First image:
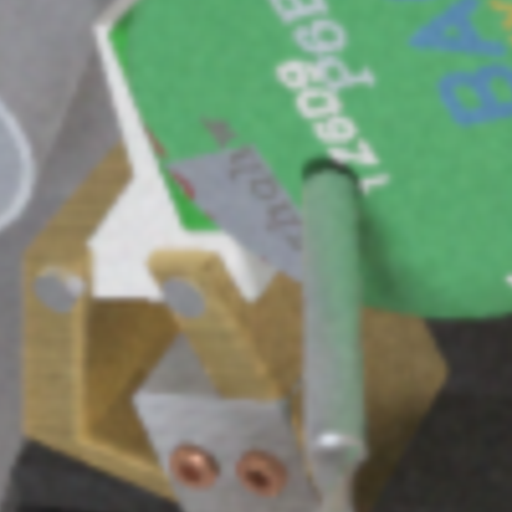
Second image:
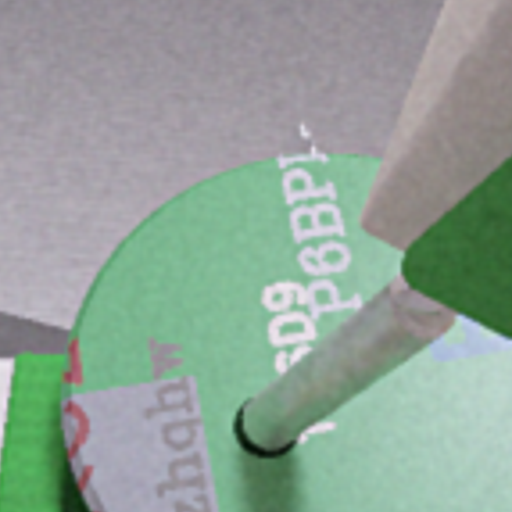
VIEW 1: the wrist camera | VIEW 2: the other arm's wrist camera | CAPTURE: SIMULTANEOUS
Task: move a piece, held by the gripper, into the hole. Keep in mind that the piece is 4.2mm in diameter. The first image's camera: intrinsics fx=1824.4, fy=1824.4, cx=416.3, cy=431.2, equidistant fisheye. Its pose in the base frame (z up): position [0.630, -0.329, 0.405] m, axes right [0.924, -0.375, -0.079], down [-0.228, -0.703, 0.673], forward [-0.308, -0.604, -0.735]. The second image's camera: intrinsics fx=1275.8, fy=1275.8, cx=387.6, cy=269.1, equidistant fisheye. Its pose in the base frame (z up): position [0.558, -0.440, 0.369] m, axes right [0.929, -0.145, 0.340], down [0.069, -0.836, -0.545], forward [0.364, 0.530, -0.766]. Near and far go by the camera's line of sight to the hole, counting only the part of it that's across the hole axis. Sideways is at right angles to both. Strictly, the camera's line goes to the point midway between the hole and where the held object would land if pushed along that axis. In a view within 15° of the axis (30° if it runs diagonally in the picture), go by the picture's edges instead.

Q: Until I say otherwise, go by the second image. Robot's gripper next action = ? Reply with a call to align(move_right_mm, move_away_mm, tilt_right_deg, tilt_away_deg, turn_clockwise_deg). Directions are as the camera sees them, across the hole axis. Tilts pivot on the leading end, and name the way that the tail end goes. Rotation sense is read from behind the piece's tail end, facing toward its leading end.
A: align(-0.1, 0.0, -20, 7, 0)
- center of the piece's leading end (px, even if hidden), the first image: (329, 187)
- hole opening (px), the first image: (331, 180)
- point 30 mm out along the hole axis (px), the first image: (186, 475)
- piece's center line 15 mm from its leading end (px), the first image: (332, 331)
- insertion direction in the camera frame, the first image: [0.31, -0.76, 0.57]
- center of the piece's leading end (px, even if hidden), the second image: (268, 422)
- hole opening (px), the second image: (267, 426)
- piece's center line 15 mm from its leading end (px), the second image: (346, 362)
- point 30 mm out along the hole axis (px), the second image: (261, 215)
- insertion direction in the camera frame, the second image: [-0.07, 0.48, 0.87]
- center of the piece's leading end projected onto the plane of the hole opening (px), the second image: (268, 426)
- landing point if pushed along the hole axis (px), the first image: (332, 180)
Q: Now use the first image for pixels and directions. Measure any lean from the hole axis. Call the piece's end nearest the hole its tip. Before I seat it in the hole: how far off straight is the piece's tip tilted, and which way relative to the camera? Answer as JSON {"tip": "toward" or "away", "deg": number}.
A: {"tip": "away", "deg": 8}
